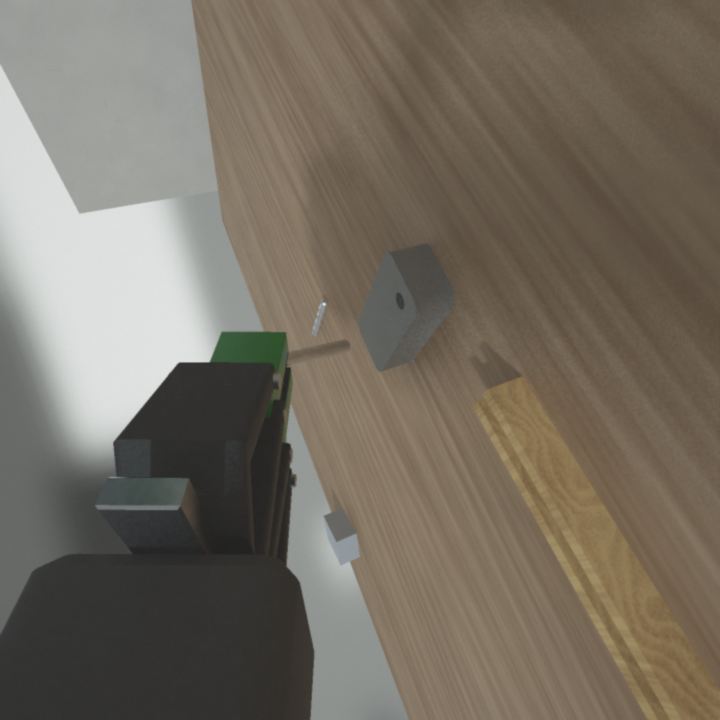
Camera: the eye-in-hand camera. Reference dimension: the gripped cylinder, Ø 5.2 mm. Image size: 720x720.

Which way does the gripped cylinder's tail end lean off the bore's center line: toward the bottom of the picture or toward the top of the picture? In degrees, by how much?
up, 4°

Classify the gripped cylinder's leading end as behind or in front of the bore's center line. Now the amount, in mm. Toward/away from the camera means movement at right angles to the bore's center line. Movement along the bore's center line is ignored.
behind, 20 mm

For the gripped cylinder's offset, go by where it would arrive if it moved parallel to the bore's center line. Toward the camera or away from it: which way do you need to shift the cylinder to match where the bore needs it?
Toward

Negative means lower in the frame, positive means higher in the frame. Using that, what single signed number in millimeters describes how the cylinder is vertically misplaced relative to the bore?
-11 mm

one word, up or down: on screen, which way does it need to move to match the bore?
up
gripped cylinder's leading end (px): (348, 345)
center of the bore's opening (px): (399, 301)
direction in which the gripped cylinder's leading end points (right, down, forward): [0.87, -0.21, 0.44]

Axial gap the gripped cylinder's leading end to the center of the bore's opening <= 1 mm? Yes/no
no
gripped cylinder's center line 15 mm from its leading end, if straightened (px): (312, 356)
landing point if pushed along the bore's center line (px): (386, 333)
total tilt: 9°
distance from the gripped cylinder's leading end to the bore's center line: 23 mm
